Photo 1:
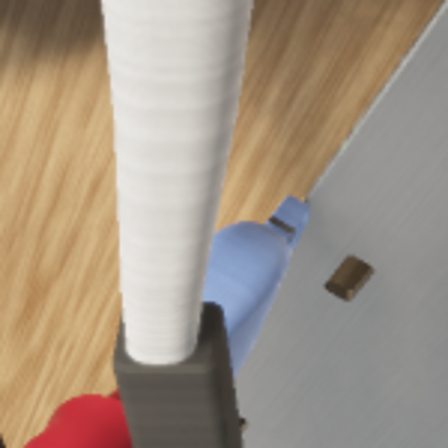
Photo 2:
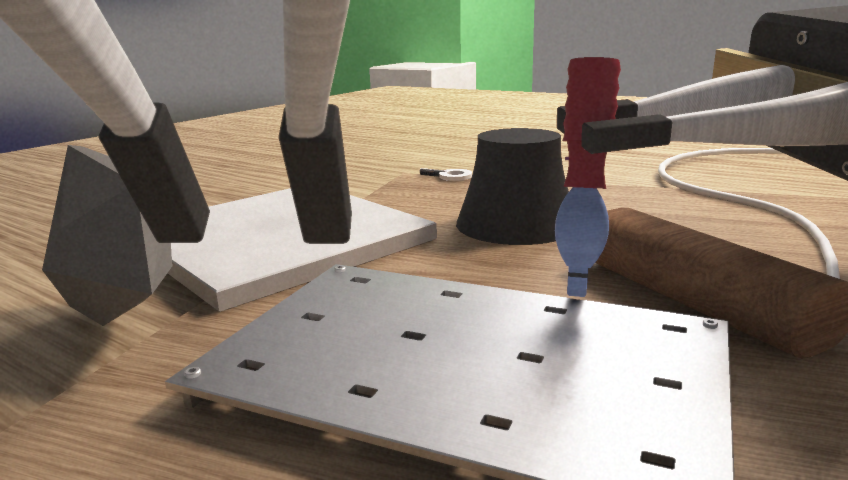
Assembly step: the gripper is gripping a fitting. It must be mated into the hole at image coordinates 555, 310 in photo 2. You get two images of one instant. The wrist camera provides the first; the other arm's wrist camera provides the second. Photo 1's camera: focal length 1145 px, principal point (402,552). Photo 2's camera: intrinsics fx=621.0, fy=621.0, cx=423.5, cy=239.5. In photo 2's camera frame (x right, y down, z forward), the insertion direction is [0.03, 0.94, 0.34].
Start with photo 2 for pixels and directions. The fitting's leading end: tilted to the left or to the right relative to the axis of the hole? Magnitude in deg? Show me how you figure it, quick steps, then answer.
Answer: Leading end at (576,295)
50 mm back along its center line: (587,153)
If it were straight, that would be at (584,156)
The difference has a component of 3.7 px to the right
At about 3.06 px/mm, that's 3.7 / 3.06 = 1.2 mm
Its rear end leans asin(1.2 / 50) = 1° that way, so its leading end points to the left
So: Left, 1°

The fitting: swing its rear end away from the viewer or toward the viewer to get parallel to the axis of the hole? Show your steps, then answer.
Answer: If it were straight, the fitting would be seen about 65° from end-on
It's seen about 79° from end-on
Its rear end leans 79 - 65 = 14° away from the viewer, so its leading end points toward the viewer
So: Toward

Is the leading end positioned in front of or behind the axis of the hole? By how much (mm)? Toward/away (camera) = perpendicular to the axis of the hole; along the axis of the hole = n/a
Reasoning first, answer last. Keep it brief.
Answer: Photo 2: leading end at (576,295), hole at (555,310)
Photo 1: leading end at (294,217), hole at (349,278)
Let g be the gap along the axis, d the offset away from photo 2's camera, and s the offset to the right in photo 2
s ≈ 6.9 mm
In photo 2 it looks 5.6 mm out along the axis: 0.9 g + 0.44 d - 0.01 s = 5.6
In photo 1 it looks -8.8 mm across the axis (right is positive): -0.98 d + 0.22 s = -8.8
Solving: g = 1.2 mm, d = 10.5 mm
So: Behind, 10.5 mm

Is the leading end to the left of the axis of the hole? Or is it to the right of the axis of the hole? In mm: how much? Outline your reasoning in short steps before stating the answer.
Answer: Leading end at (576,295), hole at (555,310)
Gap along the axis ≈ 1.2 mm
Pushed straight in, it lands at (576,298)
Its miss has a component of 20.3 px to the right
Scale that way ≈ 2.94 px/mm
Offset = 20.3 / 2.94 = 6.9 mm
So: Right, 6.9 mm

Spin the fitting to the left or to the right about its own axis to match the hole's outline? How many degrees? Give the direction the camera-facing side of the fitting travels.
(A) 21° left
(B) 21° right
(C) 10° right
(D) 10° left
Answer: D

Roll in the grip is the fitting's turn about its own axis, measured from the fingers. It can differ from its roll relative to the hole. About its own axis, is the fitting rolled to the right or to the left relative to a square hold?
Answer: Left

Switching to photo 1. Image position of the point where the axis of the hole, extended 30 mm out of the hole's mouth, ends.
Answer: (321,426)

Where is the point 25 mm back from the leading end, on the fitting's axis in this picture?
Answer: (219,313)

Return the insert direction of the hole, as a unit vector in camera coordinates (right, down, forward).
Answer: [0.09, -0.77, 0.63]

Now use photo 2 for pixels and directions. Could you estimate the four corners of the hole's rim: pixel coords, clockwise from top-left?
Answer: (545,305), (567,309), (564,314), (542,311)

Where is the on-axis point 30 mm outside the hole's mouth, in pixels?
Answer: (558,227)

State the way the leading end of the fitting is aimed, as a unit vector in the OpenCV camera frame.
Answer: [-0.05, 0.99, 0.12]

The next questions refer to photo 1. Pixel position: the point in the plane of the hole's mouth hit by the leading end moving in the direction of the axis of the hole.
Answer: (295,212)

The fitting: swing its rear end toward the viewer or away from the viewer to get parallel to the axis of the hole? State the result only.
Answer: Away

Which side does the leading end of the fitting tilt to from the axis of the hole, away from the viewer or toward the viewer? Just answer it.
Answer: Away
